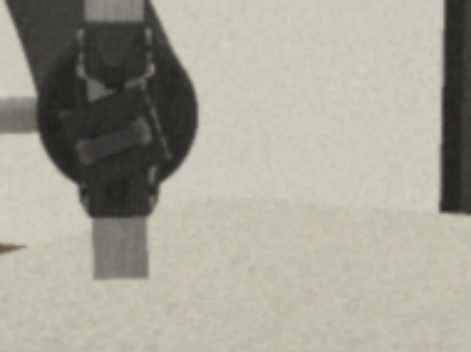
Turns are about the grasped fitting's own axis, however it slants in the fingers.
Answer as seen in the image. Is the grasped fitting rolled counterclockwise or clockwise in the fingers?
counterclockwise
